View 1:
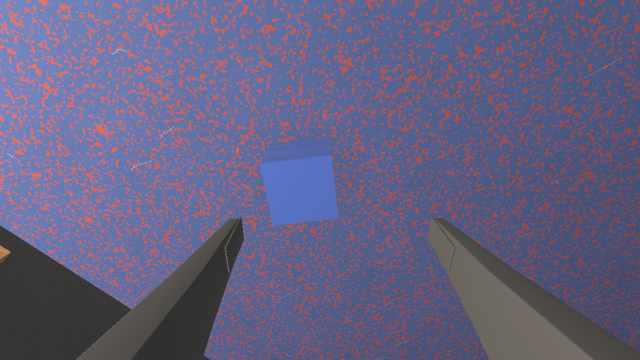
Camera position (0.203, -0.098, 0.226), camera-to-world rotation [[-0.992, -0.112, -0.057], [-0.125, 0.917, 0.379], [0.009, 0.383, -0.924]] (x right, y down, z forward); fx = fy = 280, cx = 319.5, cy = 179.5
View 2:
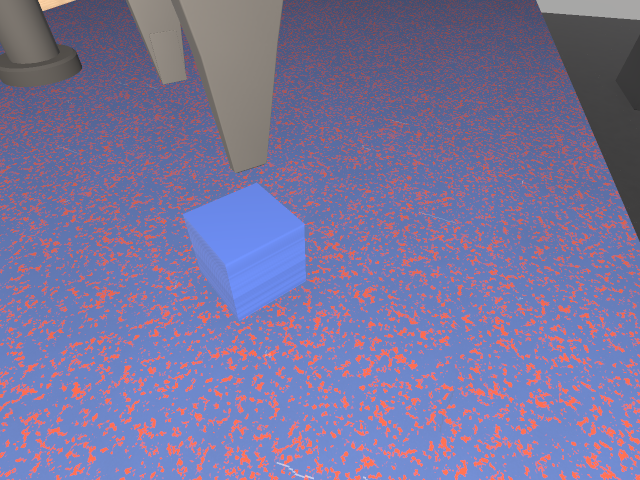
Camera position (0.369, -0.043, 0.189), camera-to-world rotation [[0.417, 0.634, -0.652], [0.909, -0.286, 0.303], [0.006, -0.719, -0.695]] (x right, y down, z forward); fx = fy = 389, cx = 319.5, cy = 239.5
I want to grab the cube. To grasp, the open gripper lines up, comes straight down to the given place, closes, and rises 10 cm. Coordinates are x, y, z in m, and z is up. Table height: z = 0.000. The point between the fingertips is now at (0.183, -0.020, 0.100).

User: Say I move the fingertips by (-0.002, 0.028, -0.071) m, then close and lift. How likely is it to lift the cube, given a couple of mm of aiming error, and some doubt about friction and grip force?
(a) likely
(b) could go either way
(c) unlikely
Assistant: c
